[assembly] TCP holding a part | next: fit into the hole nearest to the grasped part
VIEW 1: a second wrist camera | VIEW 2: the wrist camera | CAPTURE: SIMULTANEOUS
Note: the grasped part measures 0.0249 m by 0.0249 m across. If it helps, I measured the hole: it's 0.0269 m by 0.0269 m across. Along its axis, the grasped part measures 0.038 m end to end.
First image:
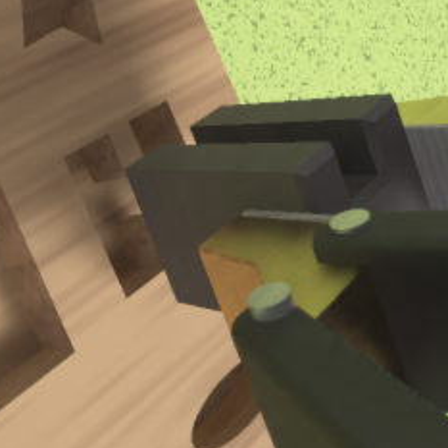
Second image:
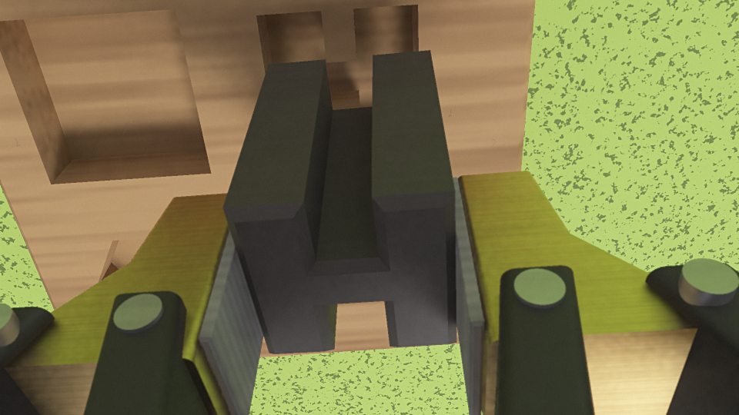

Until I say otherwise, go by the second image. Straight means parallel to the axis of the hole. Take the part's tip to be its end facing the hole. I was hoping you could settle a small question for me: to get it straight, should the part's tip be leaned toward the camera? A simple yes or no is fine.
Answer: No
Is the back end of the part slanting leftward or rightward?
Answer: It slants leftward.
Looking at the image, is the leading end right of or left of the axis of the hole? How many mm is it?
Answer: 2 mm right
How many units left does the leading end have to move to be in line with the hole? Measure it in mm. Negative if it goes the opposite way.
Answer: 2
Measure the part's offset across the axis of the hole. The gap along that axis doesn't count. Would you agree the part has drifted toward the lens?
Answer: No
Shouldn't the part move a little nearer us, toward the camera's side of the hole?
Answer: Yes
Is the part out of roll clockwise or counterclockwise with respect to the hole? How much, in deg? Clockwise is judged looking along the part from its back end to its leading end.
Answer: 2° counterclockwise
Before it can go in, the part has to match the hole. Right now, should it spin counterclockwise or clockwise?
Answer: clockwise
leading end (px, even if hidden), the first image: [195, 199]
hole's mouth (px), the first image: [147, 193]
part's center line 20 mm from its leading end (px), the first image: [281, 205]
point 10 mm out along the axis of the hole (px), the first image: [183, 188]
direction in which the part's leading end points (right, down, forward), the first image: [-0.61, 0.10, 0.79]
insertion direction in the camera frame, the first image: [-0.60, 0.23, 0.77]
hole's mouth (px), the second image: [343, 87]
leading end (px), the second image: [357, 123]
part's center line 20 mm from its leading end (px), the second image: [354, 196]
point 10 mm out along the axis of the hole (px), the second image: [343, 108]
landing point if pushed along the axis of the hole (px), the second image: [356, 103]
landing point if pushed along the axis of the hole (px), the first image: [162, 204]
